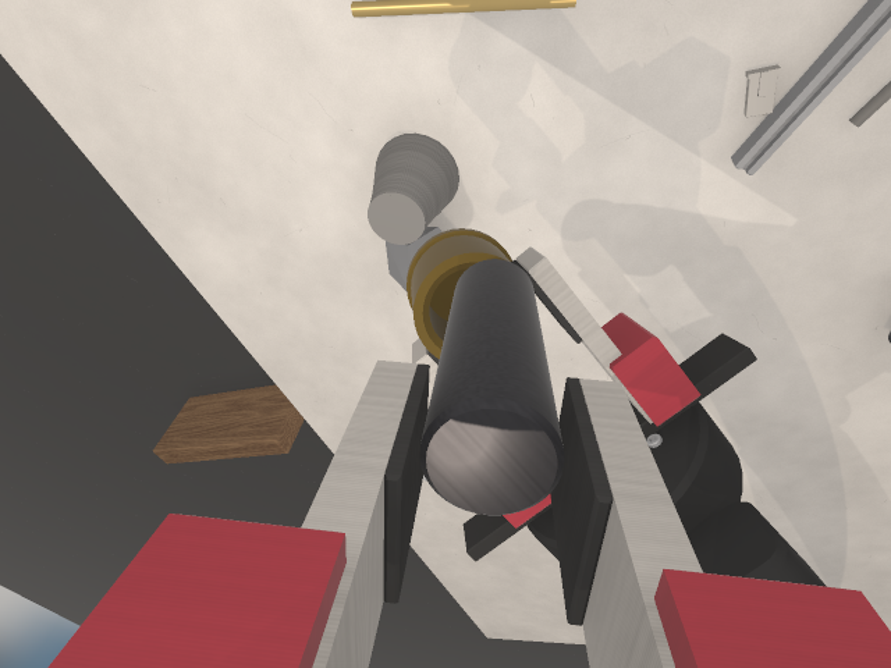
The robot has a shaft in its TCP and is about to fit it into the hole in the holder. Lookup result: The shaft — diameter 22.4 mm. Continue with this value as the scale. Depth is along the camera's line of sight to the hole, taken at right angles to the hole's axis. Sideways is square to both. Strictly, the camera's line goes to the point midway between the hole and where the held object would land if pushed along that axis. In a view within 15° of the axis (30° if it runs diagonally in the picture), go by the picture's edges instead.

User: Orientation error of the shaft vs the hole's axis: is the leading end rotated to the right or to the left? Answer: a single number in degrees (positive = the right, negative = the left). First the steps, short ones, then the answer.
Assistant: Leading end at (494, 296)
50 mm back along its center line: (492, 384)
If it were straight, that would be at (538, 367)
The difference has a component of 48.8 px to the left
At about 5.18 px/mm, that's 48.8 / 5.18 = 9.4 mm
Its back end leans asin(9.4 / 50) = 11° that way, so its leading end points to the right
Answer: +11
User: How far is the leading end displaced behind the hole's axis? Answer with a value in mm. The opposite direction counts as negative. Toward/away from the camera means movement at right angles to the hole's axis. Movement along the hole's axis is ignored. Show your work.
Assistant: Leading end at (494, 296), hole at (473, 312)
Gap along the axis ≈ 2.6 mm
Pushed straight in, it lands at (492, 293)
Its miss has a component of 7.9 px toward the viewer
Scale that way ≈ 3.29 px/mm
Offset = 7.9 / 3.29 = 2.4 mm
Answer: -2.4
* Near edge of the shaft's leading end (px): (478, 265)
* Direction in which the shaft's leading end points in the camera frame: [0.09, -0.41, 0.91]
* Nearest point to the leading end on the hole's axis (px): (475, 315)
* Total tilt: 11°
